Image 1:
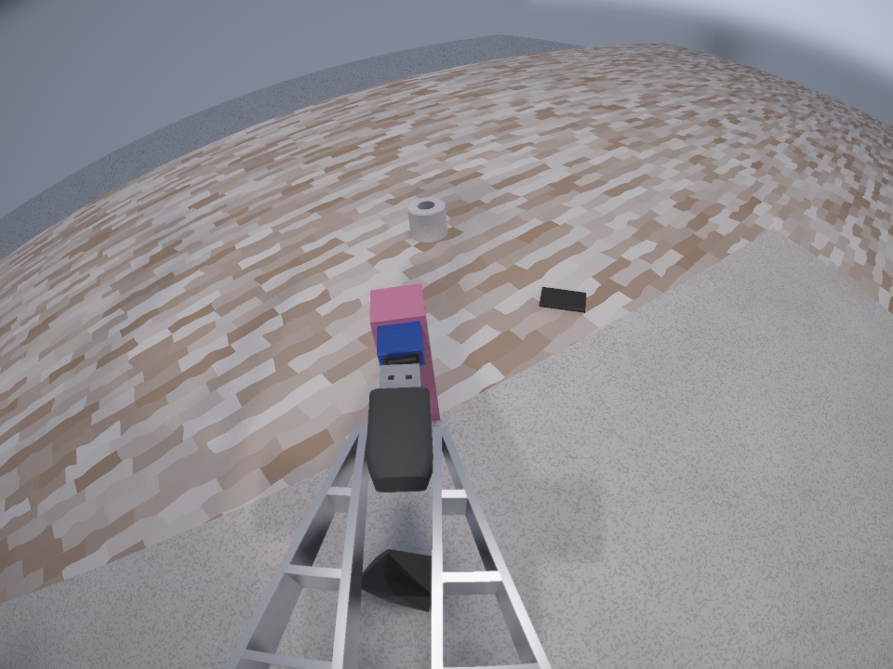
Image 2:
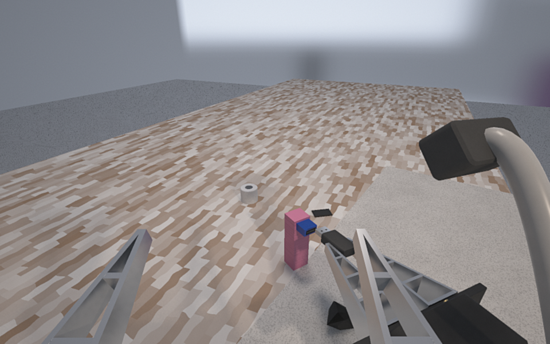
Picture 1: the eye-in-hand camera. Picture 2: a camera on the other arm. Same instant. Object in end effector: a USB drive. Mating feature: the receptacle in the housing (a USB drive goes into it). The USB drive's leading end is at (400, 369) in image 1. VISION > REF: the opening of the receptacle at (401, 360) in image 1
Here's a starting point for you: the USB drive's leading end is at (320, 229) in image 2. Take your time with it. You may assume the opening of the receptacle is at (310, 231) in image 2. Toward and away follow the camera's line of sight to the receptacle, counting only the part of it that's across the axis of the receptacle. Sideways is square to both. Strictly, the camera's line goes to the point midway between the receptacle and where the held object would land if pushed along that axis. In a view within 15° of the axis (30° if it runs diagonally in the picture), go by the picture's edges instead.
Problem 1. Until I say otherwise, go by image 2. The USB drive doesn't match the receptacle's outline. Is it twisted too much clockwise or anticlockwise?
clockwise

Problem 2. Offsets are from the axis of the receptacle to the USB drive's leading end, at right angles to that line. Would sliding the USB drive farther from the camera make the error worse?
No

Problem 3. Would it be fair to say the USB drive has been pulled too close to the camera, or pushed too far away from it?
pulled

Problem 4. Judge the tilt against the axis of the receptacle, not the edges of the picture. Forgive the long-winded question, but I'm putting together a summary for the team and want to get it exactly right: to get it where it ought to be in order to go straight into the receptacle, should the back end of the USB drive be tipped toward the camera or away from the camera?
Away
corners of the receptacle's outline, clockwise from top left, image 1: (382, 357), (418, 353), (420, 362), (385, 367)
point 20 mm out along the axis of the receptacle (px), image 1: (404, 406)
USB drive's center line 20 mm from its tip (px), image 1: (400, 419)
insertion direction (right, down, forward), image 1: [-0.11, -0.69, 0.71]
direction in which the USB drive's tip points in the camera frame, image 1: [-0.06, -0.66, 0.75]
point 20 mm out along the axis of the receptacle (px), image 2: (323, 242)
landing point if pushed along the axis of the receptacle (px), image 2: (311, 222)
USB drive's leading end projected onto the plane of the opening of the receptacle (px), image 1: (398, 340)
